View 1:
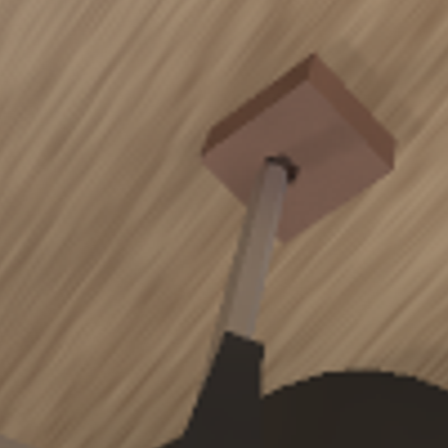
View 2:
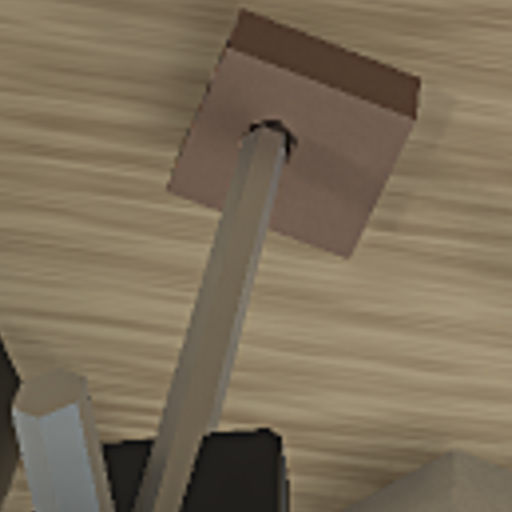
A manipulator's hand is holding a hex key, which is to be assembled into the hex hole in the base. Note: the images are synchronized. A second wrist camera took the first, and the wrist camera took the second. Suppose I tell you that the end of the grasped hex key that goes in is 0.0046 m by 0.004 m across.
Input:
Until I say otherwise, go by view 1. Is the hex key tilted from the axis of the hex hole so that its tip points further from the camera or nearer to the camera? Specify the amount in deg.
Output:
0°

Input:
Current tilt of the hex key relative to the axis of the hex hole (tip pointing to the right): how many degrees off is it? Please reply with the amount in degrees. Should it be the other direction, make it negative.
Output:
0

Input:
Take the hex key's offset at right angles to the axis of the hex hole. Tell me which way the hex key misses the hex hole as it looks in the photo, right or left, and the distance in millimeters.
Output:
Left, 0.9 millimeters
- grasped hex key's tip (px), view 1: [273, 175]
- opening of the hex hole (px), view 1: [280, 172]
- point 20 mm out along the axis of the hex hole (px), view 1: [260, 250]
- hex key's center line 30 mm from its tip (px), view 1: [241, 300]
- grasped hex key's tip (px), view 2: [265, 143]
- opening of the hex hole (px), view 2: [268, 144]
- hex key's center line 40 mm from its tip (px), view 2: [194, 404]
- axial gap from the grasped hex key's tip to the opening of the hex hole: 1.4 mm
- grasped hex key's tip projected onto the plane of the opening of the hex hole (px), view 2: [267, 136]
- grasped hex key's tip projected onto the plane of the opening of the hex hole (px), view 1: [274, 170]

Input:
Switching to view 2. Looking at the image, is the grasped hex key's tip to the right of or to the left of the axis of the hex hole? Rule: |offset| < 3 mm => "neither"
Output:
neither
